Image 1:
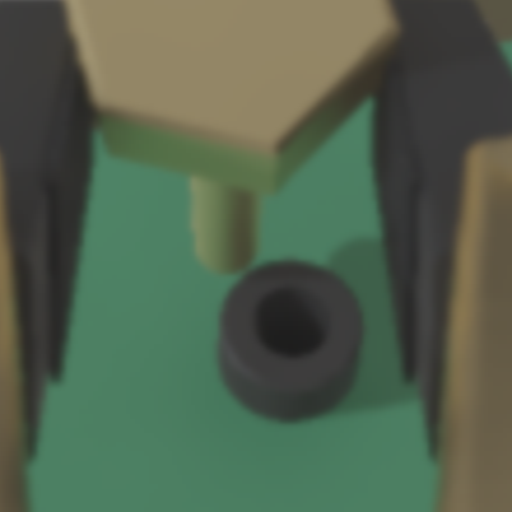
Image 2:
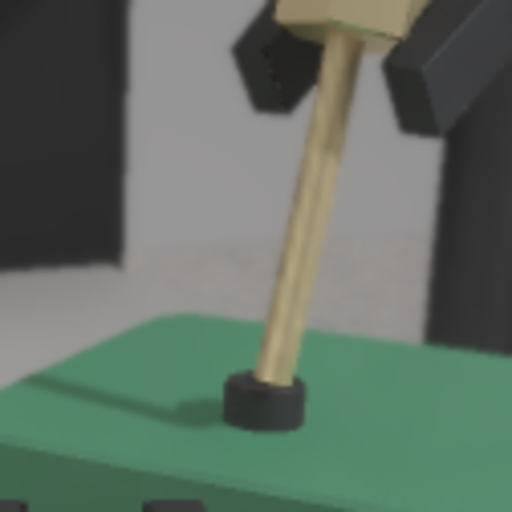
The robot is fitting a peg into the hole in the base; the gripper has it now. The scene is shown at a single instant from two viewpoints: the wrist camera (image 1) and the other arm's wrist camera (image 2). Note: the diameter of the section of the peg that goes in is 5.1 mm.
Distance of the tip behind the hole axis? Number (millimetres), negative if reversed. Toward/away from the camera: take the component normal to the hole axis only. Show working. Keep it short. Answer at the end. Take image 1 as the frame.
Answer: Image 1: tip at (227, 242), hole at (291, 321)
Image 2: tip at (272, 381), hole at (265, 380)
Let g be the gap along the axis, d the offset away from image 1's camera, and s the offset to the right in image 1
s ≈ -5.4 mm
In image 1 it looks 5.4 mm out along the axis: 0.46 g + 0.89 d + 0.03 s = 5.4
In image 2 it looks -0.1 mm out along the axis: 0.96 g - 0.21 d + 0.17 s = -0.1
Solving: g = 2.0 mm, d = 5.2 mm
So: 5.2
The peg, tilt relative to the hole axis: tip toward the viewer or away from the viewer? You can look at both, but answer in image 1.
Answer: Away
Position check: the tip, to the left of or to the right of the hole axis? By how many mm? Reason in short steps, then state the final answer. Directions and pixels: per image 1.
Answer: Tip at (227, 242), hole at (291, 321)
Gap along the axis ≈ 2.0 mm
Pushed straight in, it lands at (227, 255)
Its miss has a component of 69.7 px to the left
Scale that way ≈ 12.81 px/mm
Offset = 69.7 / 12.81 = 5.4 mm
So: Left, 5.4 mm
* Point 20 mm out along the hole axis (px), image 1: (305, 189)
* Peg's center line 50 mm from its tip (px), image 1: (226, 19)
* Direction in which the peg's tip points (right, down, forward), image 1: [0.00, 0.43, 0.90]
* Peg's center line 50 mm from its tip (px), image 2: (352, 11)
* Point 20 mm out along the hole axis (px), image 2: (273, 236)
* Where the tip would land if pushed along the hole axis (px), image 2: (271, 396)
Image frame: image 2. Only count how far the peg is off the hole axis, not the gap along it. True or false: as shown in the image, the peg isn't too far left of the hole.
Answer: True
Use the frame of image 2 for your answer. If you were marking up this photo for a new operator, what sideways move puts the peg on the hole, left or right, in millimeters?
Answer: Left, 0.9 mm
